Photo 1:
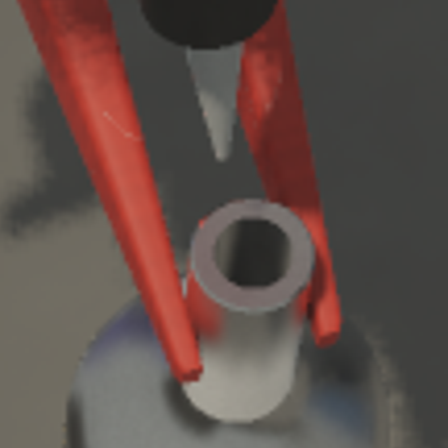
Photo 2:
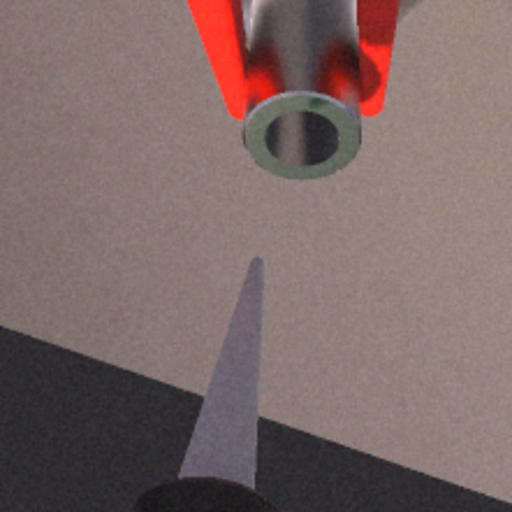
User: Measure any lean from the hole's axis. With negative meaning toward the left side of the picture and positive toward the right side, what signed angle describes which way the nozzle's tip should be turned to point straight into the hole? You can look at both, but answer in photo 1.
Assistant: -5°
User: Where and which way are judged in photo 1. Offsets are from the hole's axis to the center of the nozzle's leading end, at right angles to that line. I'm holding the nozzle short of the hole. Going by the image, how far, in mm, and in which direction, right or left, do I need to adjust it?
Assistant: 5 mm, right
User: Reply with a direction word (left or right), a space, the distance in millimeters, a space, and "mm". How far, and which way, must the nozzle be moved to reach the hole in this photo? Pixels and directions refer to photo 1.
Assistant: right 5 mm
